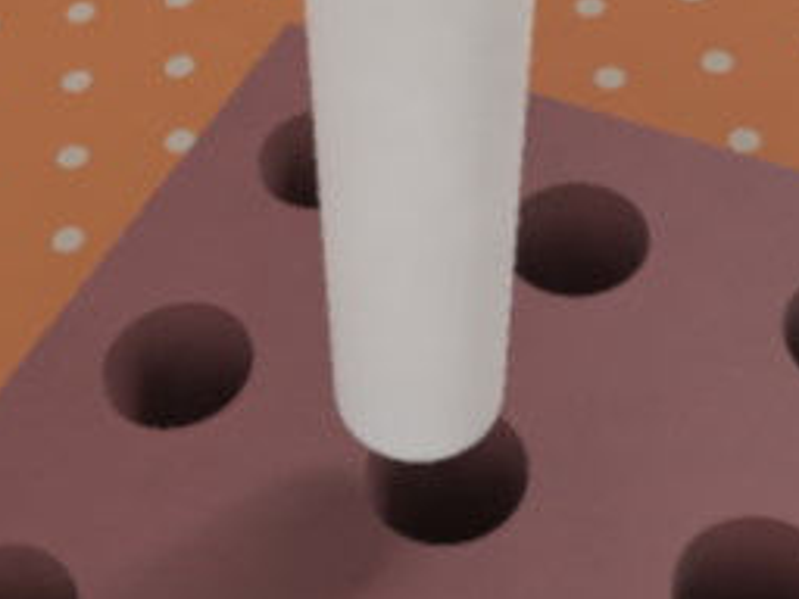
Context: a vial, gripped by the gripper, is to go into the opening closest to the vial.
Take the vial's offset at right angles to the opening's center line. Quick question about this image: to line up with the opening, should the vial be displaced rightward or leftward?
It should be displaced rightward.

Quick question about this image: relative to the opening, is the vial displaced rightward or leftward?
It's displaced leftward.

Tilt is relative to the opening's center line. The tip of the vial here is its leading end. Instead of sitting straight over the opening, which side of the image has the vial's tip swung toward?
Left

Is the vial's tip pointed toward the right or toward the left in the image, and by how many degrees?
Toward the left, 5°

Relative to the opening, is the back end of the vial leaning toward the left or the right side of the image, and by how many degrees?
Toward the right side, 5 degrees

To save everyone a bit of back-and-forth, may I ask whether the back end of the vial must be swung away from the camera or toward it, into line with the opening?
Away
